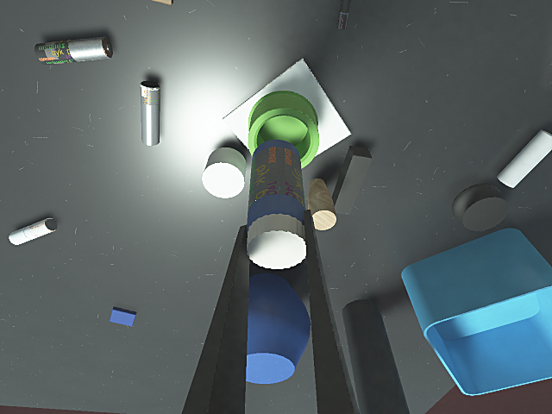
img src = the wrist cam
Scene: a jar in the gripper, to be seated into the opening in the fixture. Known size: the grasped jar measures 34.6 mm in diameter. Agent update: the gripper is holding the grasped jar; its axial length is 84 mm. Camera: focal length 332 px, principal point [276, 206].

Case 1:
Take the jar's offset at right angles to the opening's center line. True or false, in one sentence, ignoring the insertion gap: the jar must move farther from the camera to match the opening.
False, it must not move farther from the camera.
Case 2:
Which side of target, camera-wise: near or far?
Far.
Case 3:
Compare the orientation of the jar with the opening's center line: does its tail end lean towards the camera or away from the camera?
away
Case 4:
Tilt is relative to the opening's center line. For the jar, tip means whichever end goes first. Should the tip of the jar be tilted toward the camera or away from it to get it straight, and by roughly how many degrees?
Away from the camera, 6.3°
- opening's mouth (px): [283, 142]
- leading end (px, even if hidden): [276, 158]
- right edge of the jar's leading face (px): [297, 158]
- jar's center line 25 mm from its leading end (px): [276, 180]
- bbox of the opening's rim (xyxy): [256, 116, 310, 166]
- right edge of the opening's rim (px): [310, 142]
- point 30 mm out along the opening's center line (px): [284, 162]
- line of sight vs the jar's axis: 35.6 deg
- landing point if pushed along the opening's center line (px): [276, 144]
